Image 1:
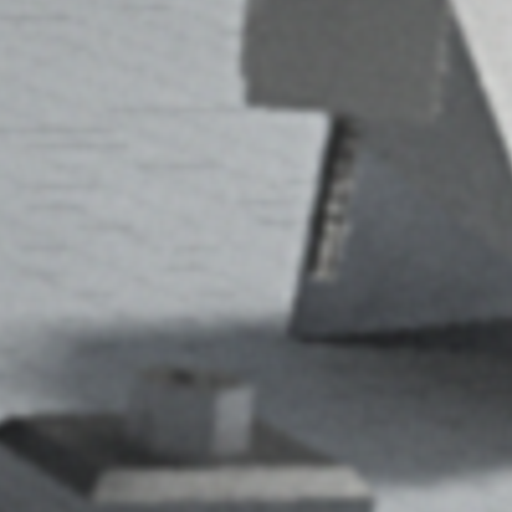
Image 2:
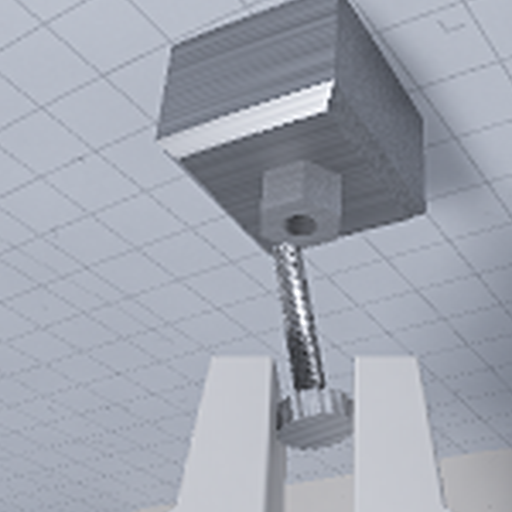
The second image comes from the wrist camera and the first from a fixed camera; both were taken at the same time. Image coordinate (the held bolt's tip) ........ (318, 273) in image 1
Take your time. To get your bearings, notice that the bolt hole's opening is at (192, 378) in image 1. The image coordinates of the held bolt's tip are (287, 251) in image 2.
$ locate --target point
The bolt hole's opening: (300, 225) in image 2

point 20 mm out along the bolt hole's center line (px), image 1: (217, 140)
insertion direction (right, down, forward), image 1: [-0.09, 0.97, 0.24]
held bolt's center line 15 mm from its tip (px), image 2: (308, 380)
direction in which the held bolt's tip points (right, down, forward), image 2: [-0.18, -0.87, 0.46]
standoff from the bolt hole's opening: 9.7 mm
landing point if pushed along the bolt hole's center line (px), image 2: (291, 174)
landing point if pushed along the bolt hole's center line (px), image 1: (306, 388)
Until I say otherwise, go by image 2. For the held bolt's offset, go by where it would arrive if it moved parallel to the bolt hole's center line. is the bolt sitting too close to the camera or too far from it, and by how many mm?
too close to the camera, 9.4 mm
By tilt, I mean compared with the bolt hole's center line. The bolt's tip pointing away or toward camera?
away
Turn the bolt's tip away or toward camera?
toward
